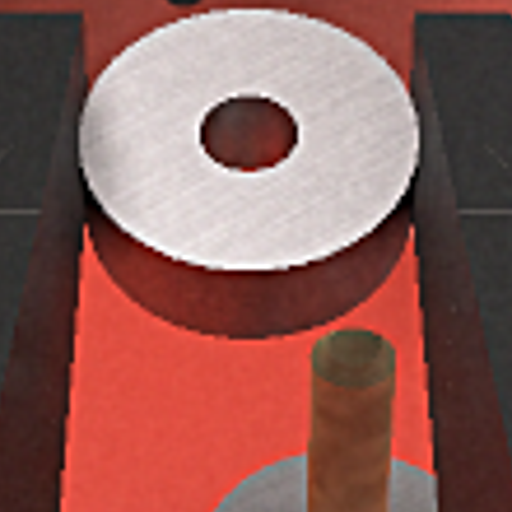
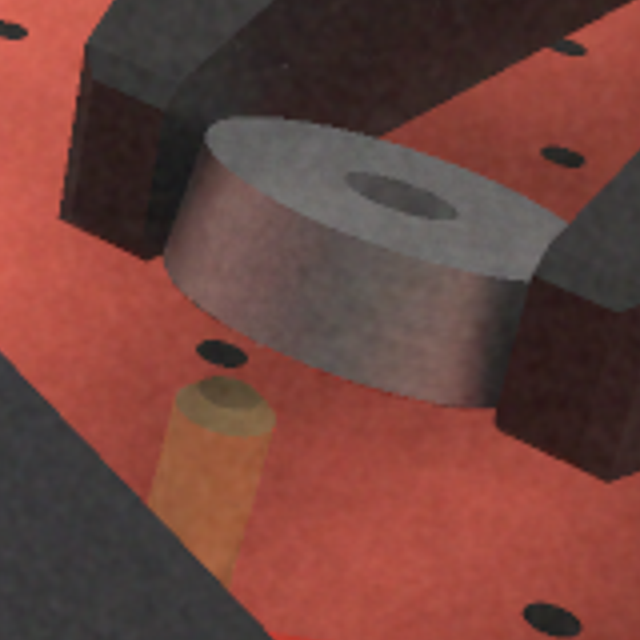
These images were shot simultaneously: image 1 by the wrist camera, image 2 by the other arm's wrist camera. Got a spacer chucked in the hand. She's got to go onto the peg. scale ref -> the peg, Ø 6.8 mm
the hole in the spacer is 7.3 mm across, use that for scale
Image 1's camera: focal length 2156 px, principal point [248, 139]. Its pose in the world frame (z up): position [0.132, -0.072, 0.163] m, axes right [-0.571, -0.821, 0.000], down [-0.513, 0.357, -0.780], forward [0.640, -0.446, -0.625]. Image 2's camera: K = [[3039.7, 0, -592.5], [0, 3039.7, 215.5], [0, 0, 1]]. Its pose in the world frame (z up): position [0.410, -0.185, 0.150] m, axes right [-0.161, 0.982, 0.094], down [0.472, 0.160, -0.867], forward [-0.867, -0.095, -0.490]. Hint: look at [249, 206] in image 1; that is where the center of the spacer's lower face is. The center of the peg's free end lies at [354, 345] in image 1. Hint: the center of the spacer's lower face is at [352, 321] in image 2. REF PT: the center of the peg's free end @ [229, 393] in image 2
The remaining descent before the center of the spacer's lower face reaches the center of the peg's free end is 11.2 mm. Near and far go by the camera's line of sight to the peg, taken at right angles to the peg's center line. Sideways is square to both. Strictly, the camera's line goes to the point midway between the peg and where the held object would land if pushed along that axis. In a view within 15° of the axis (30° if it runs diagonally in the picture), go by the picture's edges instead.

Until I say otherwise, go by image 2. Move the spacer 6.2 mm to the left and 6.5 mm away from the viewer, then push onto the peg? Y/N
No. Tilt the spacer's top 4.6° to the left and 10.6° toward the viewer, pivoting on its leading end. Then make that move, and guide it straight on.
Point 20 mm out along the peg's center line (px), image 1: [362, 148]
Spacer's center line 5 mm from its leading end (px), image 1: [248, 165]
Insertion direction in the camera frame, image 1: [0.00, 0.78, 0.63]
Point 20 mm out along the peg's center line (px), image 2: [299, 134]
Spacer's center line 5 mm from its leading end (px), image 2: [379, 250]
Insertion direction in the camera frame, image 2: [-0.09, 0.87, 0.49]
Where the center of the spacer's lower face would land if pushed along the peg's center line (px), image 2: [310, 466]
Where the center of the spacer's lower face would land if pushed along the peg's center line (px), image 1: [249, 313]
